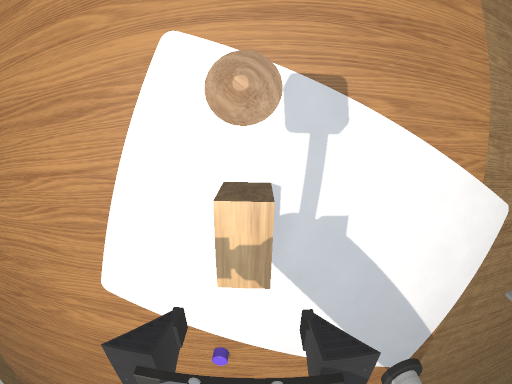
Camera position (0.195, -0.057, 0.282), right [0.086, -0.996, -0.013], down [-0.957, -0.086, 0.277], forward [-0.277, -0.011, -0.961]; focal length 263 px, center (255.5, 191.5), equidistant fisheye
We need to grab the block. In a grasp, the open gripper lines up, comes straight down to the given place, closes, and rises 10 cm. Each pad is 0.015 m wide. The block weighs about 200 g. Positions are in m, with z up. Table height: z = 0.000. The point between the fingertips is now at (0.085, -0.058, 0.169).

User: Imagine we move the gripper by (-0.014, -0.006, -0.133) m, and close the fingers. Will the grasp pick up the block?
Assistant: No.

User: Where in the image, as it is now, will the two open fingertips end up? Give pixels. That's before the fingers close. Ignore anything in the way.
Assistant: (222, 240) and (286, 240)

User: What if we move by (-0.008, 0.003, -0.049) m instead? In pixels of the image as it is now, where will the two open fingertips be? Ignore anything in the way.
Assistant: (198, 281) and (286, 283)

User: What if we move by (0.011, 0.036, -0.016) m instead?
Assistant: (137, 279) and (240, 285)

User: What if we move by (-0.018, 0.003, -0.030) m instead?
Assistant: (193, 306) and (286, 308)

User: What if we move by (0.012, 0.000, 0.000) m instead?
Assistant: (184, 303) and (304, 305)

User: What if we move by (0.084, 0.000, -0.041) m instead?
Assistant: (200, 163) and (312, 163)

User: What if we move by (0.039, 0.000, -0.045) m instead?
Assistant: (199, 229) and (301, 229)

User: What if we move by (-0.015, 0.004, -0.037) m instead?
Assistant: (192, 297) and (284, 299)
